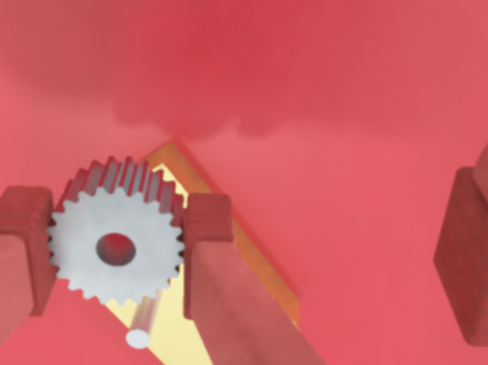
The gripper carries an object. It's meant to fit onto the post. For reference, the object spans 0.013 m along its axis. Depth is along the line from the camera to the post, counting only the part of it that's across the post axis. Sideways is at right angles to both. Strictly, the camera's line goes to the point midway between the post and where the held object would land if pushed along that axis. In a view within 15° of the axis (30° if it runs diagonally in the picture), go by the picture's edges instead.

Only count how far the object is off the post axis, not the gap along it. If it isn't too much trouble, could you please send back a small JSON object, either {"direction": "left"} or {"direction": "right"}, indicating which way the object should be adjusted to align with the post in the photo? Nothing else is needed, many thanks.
{"direction": "right"}
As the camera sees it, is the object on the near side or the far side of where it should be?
the near side
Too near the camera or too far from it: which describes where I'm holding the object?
Too near the camera.
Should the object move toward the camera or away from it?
away
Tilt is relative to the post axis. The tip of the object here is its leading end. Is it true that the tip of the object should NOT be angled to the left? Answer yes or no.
yes
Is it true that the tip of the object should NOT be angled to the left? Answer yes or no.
yes
